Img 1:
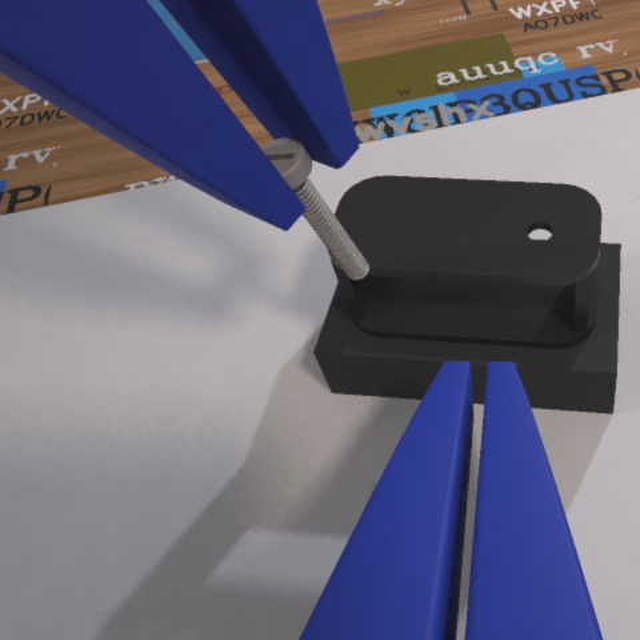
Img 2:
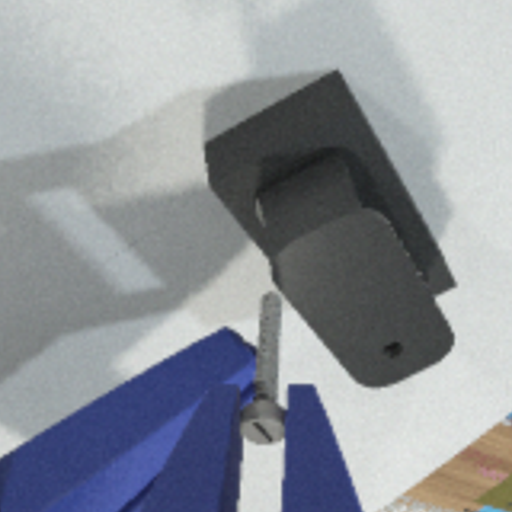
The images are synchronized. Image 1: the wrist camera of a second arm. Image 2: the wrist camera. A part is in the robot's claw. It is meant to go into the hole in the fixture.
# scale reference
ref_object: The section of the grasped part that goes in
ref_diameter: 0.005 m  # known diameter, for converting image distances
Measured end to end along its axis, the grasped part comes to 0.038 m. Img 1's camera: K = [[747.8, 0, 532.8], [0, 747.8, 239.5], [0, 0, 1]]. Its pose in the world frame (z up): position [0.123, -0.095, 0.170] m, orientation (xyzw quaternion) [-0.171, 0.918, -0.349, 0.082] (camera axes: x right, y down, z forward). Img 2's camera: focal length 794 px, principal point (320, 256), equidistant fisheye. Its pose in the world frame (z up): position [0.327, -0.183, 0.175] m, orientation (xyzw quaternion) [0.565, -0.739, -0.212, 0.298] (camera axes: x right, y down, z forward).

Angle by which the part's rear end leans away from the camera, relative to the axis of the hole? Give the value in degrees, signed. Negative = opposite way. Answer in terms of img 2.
-5
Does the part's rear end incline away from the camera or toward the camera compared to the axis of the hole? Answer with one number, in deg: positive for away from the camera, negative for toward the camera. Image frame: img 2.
-5
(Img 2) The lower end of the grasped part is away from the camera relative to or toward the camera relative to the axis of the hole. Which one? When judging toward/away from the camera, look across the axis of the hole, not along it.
toward
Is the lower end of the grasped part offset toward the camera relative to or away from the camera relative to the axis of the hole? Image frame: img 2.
toward
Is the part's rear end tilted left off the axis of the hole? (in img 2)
yes
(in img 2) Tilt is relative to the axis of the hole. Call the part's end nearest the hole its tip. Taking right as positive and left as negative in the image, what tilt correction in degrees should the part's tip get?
-11°
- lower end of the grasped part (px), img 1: (358, 270)
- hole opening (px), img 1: (539, 231)
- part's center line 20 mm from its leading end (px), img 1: (320, 217)
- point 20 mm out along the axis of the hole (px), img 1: (537, 165)
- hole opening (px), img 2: (393, 350)
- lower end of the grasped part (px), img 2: (272, 299)
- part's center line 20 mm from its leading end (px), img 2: (267, 362)
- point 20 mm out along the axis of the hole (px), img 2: (414, 410)
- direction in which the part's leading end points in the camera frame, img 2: [0.00, -0.63, 0.78]
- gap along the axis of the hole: 1.5 mm
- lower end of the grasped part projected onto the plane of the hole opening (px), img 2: (270, 294)
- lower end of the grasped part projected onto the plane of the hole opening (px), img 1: (360, 275)
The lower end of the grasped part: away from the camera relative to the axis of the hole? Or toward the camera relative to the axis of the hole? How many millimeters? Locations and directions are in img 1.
3.8 mm toward
